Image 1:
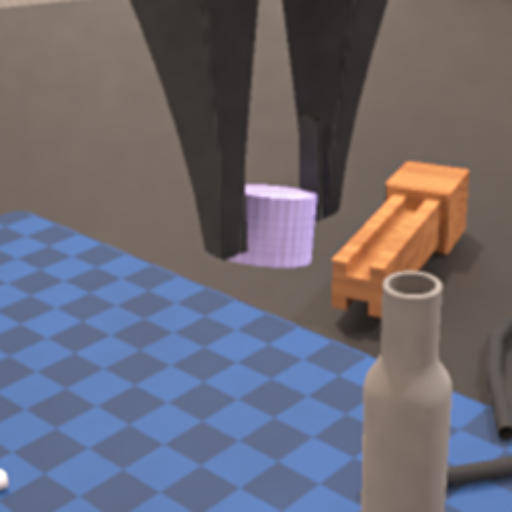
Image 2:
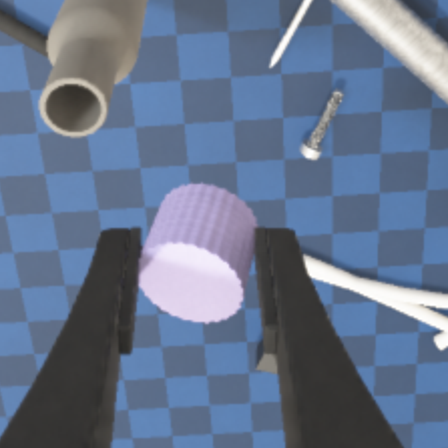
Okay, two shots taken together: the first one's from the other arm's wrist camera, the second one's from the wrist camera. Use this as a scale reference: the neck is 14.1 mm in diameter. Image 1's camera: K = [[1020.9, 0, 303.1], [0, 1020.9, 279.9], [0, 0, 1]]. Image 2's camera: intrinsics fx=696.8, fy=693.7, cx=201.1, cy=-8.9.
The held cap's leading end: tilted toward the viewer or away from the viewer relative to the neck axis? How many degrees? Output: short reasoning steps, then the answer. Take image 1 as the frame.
If it were straight, the held cap would be seen about 64° from end-on
It's seen about 79° from end-on
Its tail end leans 79 - 64 = 15° away from the viewer, so its leading end points toward the viewer
=> 15° toward
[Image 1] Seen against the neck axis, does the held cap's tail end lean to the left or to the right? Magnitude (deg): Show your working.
Leading end at (266, 257)
10 mm back along its center line: (269, 215)
If it were straight, that would be at (264, 218)
The difference has a component of 3.9 px to the right
At about 4.37 px/mm, that's 3.9 / 4.37 = 0.9 mm
Its tail end leans asin(0.9 / 10) = 5° that way, so its leading end points to the left
=> 5° right
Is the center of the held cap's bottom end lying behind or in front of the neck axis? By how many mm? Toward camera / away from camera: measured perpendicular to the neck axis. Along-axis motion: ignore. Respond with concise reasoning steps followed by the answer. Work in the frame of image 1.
Image 1: leading end at (266, 257), neck at (412, 284)
Image 2: leading end at (208, 222), neck at (73, 108)
Let g be the gap along the axis, d the offset away from image 1's camera, and s the offset to the right in image 1
s ≈ -34.5 mm
In image 1 it looks 4.6 mm out along the axis: 0.89 g + 0.46 d + 0.04 s = 4.6
In image 2 it looks 14.4 mm out along the axis: 0.53 g + 0.75 d - 0.4 s = 14.4
Solving: g = 9.9 mm, d = -6.2 mm
=> 6.2 mm in front
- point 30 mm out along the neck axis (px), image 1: (417, 166)
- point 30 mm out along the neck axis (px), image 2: (43, 201)
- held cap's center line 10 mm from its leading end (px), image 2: (196, 260)
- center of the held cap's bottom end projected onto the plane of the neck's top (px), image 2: (207, 192)
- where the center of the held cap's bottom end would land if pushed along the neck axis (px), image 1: (267, 294)
